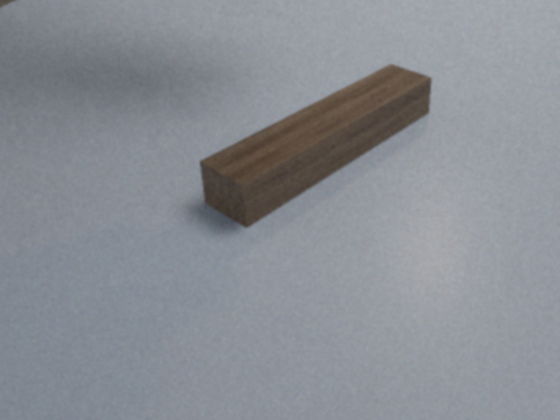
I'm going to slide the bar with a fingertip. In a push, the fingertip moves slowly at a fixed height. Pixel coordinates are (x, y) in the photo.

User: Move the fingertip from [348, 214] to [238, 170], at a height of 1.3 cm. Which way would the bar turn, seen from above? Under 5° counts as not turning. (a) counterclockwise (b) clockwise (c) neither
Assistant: b
